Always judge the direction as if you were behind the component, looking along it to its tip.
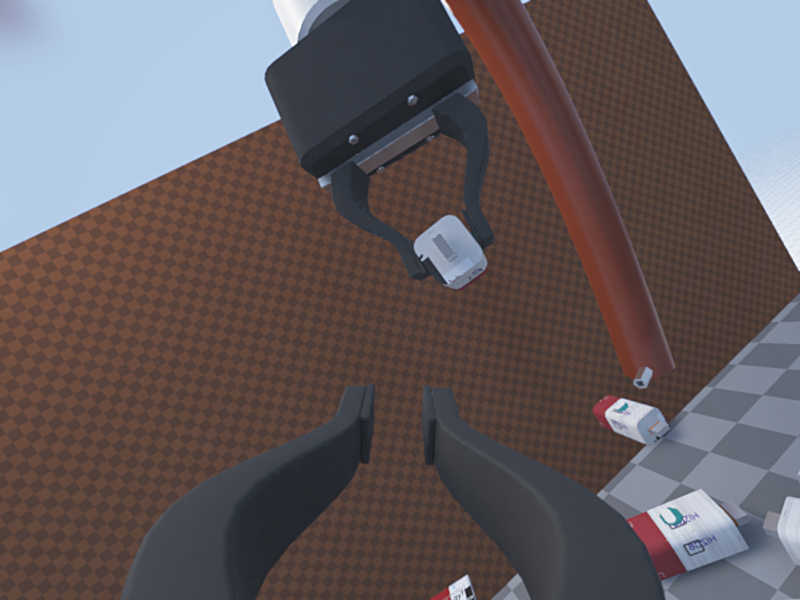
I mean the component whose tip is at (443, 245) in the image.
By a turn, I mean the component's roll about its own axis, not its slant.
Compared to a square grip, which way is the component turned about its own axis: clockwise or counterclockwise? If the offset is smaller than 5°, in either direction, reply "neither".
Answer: Clockwise

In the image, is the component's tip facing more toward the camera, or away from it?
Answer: Toward
